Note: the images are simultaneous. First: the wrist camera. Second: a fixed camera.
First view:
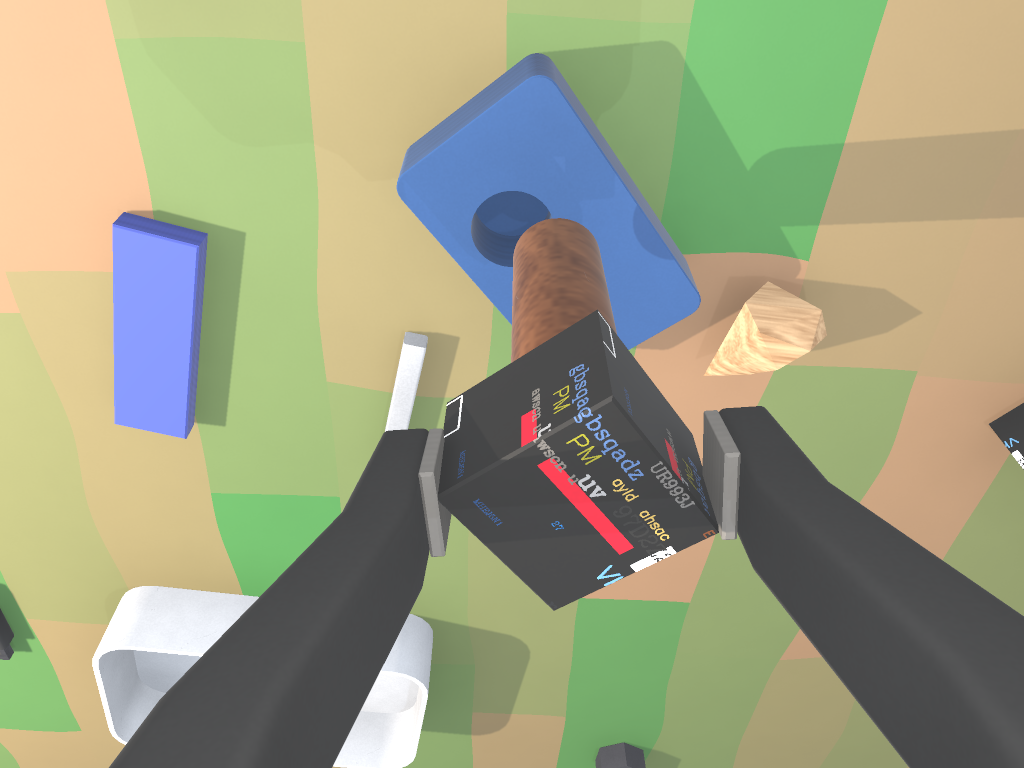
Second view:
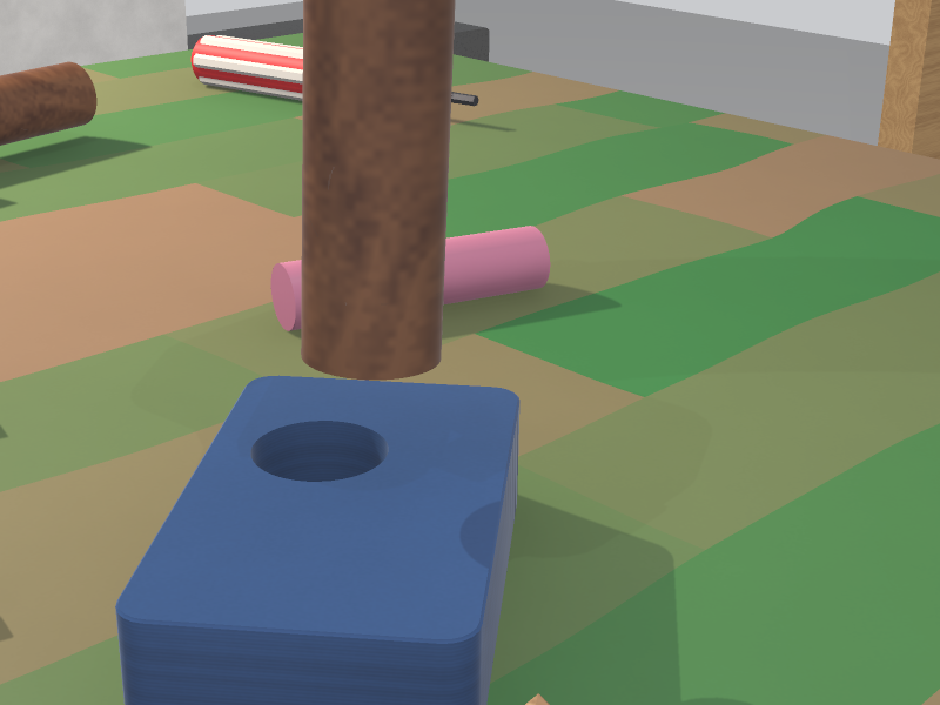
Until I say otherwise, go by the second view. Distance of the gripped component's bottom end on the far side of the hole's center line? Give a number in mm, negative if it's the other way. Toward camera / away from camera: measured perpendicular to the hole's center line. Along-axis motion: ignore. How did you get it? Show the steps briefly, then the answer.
The second view: tip at [371, 355], hole at [319, 449]
The first view: tip at [556, 259], hole at [512, 230]
Let g be the gap along the axis, d the offset away from the second view's camera, and s the offset to the right in the second view
s ≈ 9.1 mm
In the second view it looks 15.3 mm out along the axis: 0.9 g + 0.44 d - 0.01 s = 15.3
In the first view it looks 7.8 mm out along the axis: 0.44 g - 0.62 d - 0.65 s = 7.8
Solving: g = 20.7 mm, d = -7.4 mm
Final answer: -7.4

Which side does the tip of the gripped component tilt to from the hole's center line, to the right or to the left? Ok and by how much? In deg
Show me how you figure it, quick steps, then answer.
Tip at [371, 355]
50 mm back along its center line: [378, 50]
If it were straight, that would be at [367, 53]
The difference has a component of 11.5 px to the right
At about 6.52 px/mm, that's 11.5 / 6.52 = 1.8 mm
Its rear end leans asin(1.8 / 50) = 2° that way, so its tip points to the left
Final answer: left, 2°

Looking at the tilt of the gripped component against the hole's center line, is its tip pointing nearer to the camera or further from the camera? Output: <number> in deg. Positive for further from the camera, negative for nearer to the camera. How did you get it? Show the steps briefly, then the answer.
Tip at [371, 355]
50 mm back along its center line: [378, 50]
If it were straight, that would be at [367, 53]
The difference has a component of 3.3 px further from the camera
At about 1.28 px/mm, that's 3.3 / 1.28 = 2.6 mm
Its rear end leans asin(2.6 / 50) = 3° that way, so its tip points nearer to the camera
Final answer: -3
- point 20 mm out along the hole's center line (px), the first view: [512, 263]
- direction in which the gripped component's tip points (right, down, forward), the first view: [0.01, -0.56, 0.83]
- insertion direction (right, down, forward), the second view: [-0.01, 0.92, 0.38]
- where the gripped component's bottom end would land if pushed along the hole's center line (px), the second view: [372, 467]
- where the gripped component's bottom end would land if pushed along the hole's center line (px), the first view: [553, 225]

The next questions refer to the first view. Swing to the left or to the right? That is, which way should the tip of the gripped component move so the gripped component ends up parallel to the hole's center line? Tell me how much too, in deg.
left, 1°
